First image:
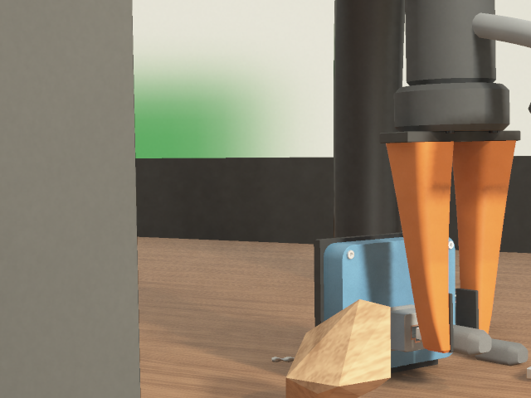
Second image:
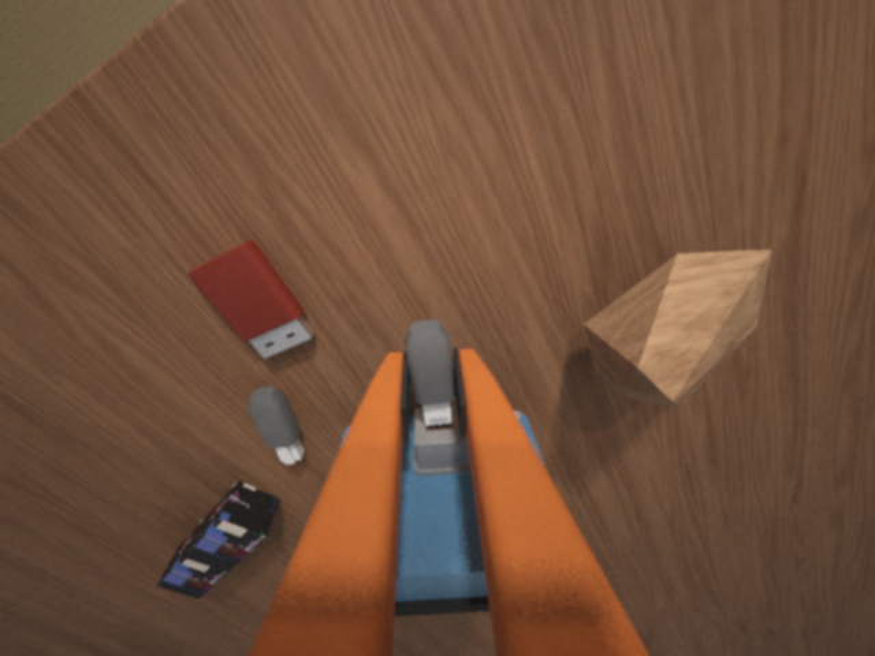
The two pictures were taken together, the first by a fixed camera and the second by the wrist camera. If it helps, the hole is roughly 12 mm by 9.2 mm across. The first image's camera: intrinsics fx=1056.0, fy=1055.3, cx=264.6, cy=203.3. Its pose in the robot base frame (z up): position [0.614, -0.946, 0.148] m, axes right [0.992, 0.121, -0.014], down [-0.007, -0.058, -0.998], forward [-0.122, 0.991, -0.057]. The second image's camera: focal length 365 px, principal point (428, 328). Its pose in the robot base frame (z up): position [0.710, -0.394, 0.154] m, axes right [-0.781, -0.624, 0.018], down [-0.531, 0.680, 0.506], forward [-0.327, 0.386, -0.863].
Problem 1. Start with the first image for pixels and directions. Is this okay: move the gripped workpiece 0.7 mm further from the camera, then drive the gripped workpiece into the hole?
Not yet. That move goes the wrong way. Swing the gripped workpiece's rear end 3 degrees nearer to the camera, pivoting on its leading end. Shift the gripped workpiece 0.7 mm nearer to the camera. Then slide it straight in.
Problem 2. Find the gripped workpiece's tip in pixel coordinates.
(422, 332)
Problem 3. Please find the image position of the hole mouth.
(418, 331)
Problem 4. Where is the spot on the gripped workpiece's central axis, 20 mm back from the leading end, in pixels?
(447, 337)
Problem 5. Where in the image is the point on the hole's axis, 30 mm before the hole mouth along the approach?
(455, 338)
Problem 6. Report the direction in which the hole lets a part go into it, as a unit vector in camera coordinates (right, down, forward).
[-0.59, -0.04, 0.81]
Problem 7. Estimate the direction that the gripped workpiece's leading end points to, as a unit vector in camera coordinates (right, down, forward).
[-0.63, -0.05, 0.78]
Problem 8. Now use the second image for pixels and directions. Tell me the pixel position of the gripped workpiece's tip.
(438, 419)
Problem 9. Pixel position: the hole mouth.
(440, 423)
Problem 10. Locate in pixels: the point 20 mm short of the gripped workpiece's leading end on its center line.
(433, 384)
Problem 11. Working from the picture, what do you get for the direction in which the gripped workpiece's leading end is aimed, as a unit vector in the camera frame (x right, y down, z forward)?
[0.13, 0.86, 0.49]
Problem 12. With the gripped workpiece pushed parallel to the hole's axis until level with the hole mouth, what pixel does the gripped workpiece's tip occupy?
(439, 423)
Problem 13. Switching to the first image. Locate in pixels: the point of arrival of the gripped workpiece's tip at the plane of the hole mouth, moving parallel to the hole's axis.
(419, 331)
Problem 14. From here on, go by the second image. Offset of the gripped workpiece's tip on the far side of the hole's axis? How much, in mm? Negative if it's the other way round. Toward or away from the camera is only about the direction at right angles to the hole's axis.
0.1
